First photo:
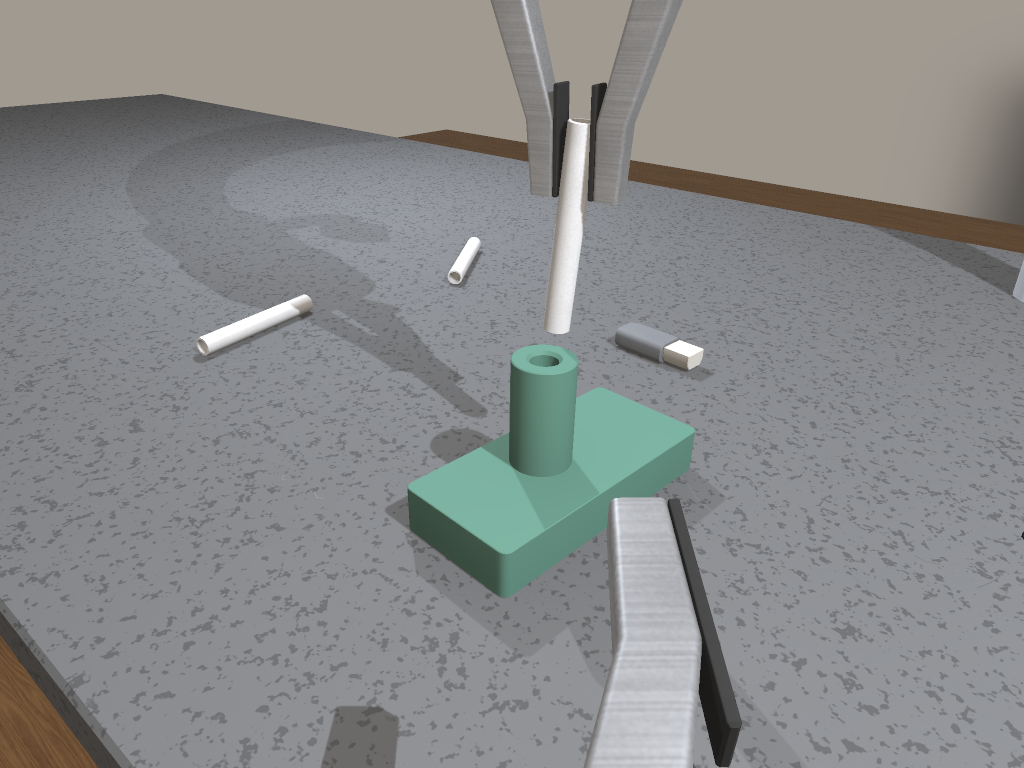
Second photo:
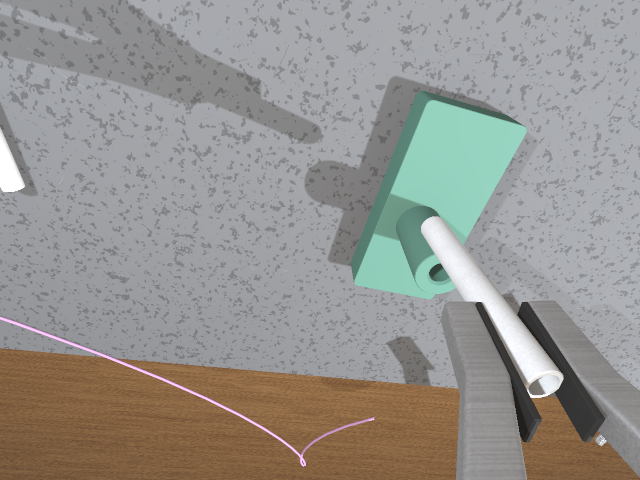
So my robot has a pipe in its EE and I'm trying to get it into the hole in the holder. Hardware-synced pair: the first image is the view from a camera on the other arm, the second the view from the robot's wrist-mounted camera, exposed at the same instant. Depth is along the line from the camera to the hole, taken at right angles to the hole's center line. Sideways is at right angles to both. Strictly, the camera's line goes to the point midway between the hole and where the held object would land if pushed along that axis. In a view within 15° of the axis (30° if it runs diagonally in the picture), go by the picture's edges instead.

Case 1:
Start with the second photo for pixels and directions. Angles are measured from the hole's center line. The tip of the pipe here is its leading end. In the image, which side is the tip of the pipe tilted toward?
Left

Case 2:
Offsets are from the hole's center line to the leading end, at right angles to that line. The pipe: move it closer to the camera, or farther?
Farther
